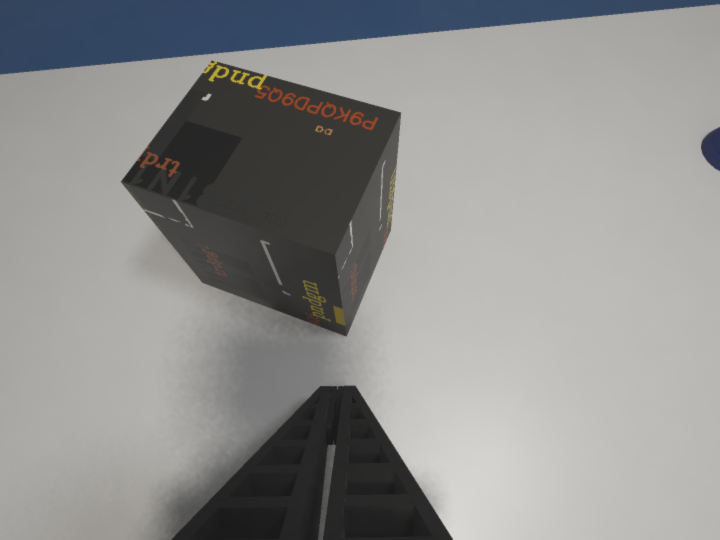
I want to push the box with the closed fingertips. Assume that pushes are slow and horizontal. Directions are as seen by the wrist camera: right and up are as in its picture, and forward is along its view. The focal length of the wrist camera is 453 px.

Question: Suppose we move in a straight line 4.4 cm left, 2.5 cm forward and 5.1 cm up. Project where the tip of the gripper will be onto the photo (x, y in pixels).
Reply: (233, 253)

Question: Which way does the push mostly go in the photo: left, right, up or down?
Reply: up

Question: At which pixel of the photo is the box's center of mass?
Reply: (285, 211)

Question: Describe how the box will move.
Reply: It slides, and turns clockwise by about 15° (seen from above).

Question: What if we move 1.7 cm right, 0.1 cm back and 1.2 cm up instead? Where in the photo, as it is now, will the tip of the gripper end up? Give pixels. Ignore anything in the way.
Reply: (385, 362)

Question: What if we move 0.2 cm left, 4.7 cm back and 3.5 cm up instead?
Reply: (320, 308)
